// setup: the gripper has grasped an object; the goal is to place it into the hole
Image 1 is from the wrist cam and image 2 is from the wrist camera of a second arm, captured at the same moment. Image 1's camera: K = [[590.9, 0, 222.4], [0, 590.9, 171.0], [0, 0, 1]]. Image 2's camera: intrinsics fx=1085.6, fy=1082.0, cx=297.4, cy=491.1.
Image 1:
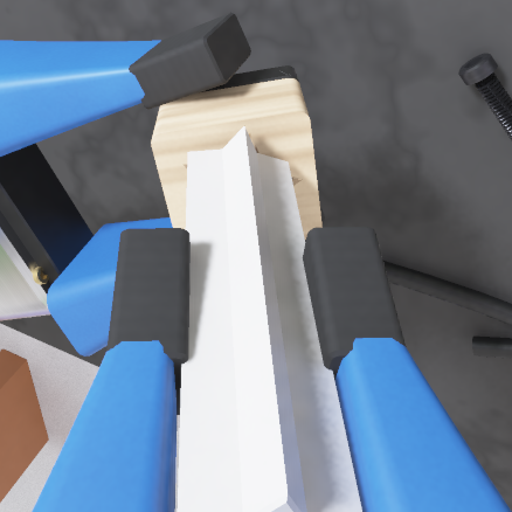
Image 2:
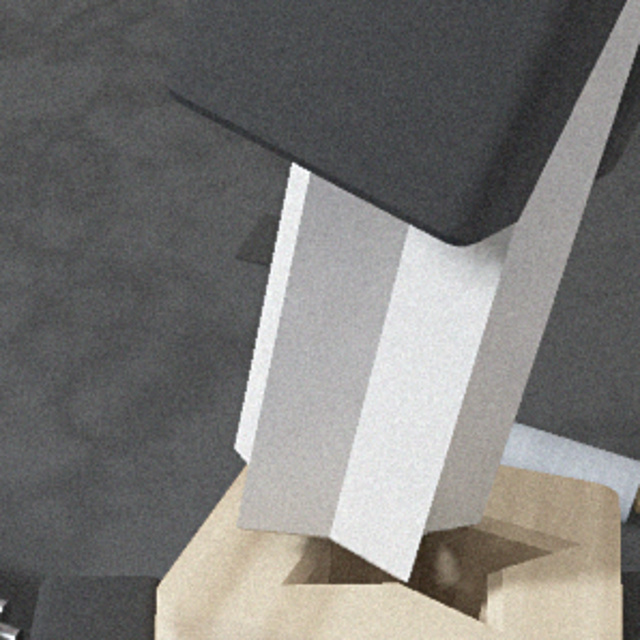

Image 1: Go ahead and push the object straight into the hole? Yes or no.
No. Tilt the object's rear end 7° toward the viewer, pivoting on its leading end. Shift the object 1 mm to the right and 5 mm away from the viewer. Then slide it straight in.
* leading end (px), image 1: [235, 168]
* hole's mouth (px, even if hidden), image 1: [240, 188]
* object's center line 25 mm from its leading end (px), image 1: [243, 264]
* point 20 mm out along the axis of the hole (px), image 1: [242, 251]
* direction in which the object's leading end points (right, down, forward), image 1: [-0.03, -0.59, 0.81]
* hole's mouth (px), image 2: [414, 536]
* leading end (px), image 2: [345, 507]
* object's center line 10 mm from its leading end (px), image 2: [379, 378]
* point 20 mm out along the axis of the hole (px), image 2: [459, 256]
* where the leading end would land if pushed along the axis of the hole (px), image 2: [343, 522]
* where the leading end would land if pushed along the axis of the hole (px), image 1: [235, 165]
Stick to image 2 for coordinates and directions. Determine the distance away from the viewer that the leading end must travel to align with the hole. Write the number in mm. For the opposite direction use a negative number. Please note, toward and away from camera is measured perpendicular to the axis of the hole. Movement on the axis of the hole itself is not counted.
-1
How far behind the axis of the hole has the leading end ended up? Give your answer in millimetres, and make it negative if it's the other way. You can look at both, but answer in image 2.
+1
